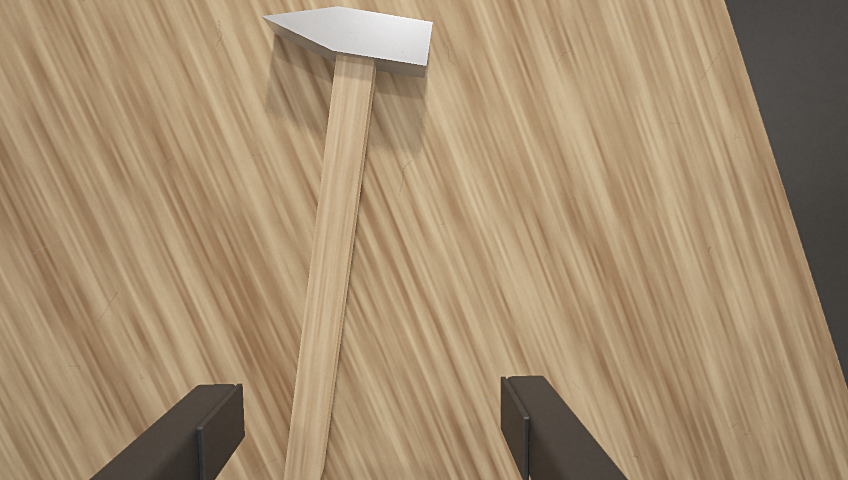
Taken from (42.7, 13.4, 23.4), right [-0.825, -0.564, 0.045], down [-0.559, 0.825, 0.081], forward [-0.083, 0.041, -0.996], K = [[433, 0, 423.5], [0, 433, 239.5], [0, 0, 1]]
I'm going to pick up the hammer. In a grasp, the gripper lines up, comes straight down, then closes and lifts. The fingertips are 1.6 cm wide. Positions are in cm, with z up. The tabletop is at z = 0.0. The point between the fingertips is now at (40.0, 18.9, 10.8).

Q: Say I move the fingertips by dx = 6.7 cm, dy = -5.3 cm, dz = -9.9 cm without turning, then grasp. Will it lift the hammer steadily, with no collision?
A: Yes.

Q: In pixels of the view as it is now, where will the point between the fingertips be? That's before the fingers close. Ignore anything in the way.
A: (336, 163)
